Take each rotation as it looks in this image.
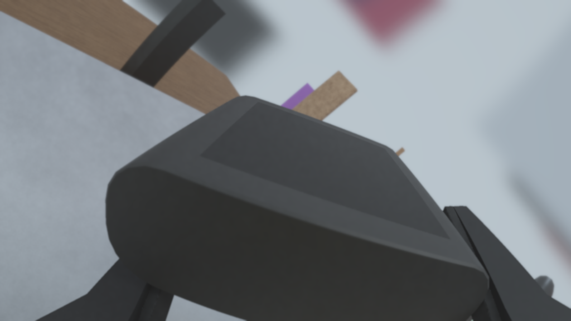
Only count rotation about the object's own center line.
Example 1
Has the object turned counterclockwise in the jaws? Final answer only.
no
